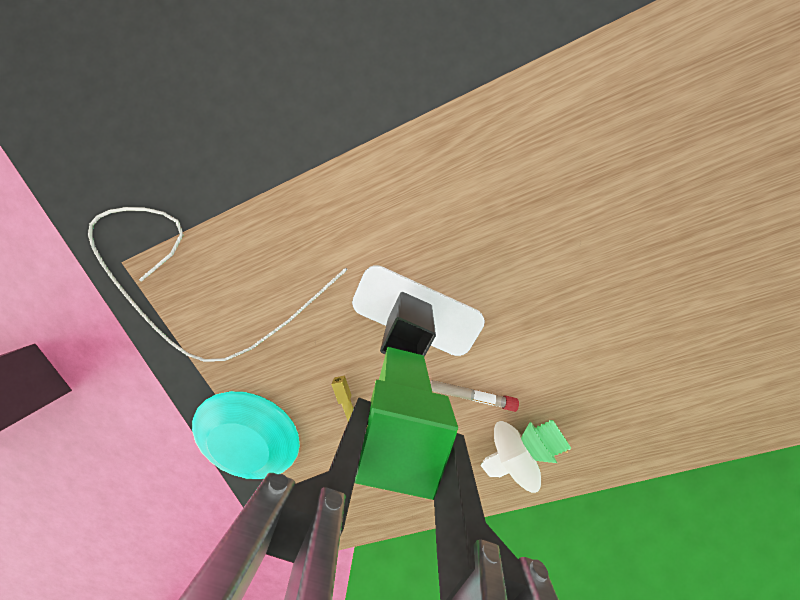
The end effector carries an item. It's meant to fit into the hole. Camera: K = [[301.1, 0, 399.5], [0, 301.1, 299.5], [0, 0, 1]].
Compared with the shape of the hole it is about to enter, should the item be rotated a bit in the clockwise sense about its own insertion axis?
Yes
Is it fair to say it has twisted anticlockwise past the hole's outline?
Yes
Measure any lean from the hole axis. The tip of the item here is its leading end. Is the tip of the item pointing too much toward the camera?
No
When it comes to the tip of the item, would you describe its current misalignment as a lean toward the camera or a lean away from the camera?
Away
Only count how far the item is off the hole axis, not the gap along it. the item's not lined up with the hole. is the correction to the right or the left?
to the right
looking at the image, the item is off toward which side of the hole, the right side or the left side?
the left side
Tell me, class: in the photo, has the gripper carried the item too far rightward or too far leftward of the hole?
It has carried it too far leftward.
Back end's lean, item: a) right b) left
a
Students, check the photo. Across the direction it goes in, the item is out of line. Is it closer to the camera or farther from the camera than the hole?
Farther
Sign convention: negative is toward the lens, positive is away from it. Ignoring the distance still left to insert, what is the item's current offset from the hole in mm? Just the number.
5.9
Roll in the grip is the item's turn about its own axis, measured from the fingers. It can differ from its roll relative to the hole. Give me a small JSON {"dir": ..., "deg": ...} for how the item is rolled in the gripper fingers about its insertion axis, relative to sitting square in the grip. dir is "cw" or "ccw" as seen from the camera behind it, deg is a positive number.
{"dir": "ccw", "deg": 7}
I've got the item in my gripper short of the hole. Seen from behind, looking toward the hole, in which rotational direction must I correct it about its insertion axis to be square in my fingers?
Clockwise
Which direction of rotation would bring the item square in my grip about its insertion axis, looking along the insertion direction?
Clockwise
